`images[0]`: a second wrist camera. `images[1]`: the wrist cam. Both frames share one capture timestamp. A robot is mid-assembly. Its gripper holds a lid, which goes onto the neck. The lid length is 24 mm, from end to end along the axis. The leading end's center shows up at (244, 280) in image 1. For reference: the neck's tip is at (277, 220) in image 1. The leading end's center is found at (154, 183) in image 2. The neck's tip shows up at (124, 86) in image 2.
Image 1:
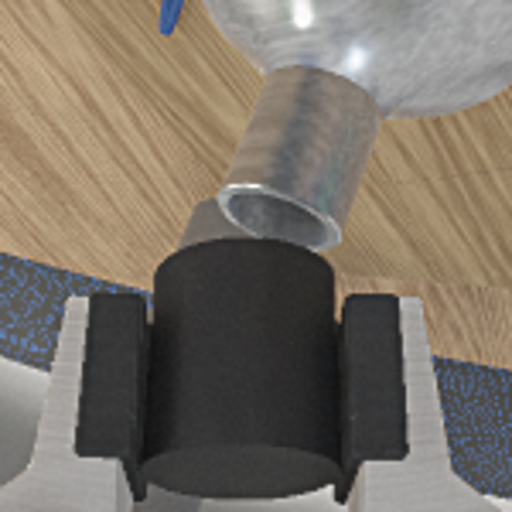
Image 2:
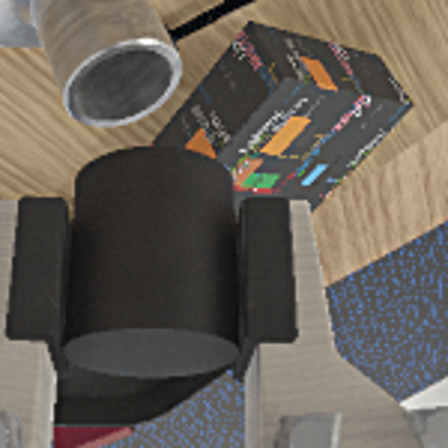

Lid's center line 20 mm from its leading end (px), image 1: (241, 441)
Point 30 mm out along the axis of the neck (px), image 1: (189, 435)
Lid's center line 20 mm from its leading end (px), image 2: (151, 325)
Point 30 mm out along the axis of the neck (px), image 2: (205, 270)
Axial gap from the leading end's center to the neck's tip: 12 mm
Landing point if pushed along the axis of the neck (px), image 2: (126, 120)
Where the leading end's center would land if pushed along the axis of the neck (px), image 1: (278, 196)

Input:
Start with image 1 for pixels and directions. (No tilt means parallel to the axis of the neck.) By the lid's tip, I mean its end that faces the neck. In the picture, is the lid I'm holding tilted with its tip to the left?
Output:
Yes

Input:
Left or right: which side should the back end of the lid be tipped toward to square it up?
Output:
Left

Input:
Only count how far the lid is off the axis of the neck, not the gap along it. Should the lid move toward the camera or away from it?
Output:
away

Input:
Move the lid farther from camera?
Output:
Yes

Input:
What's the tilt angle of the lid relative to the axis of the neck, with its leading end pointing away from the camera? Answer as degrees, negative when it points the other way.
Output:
10

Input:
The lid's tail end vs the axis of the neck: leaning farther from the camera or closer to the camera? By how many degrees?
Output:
Closer, 10°

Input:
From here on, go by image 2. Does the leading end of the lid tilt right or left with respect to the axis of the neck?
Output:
Right
